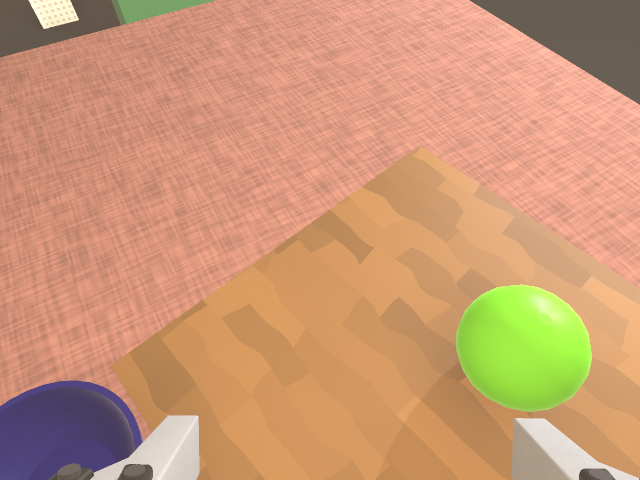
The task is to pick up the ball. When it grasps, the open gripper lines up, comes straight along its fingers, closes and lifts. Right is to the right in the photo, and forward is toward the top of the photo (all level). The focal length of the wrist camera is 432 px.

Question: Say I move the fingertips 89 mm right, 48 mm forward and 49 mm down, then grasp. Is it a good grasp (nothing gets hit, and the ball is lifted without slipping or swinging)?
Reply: Yes.

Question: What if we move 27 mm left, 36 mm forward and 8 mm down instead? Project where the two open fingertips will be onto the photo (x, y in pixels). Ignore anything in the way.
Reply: (147, 342) and (406, 344)

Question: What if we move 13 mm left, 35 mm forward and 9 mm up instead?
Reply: (172, 327) and (456, 329)

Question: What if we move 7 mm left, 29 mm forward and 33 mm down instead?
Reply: (212, 384) and (447, 386)

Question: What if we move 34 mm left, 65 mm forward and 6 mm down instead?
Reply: (146, 274) and (381, 275)

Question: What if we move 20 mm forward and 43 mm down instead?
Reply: (230, 412) and (462, 414)

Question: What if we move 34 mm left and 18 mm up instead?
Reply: (57, 432) and (409, 435)

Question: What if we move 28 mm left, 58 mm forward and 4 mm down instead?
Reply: (154, 286) and (398, 288)
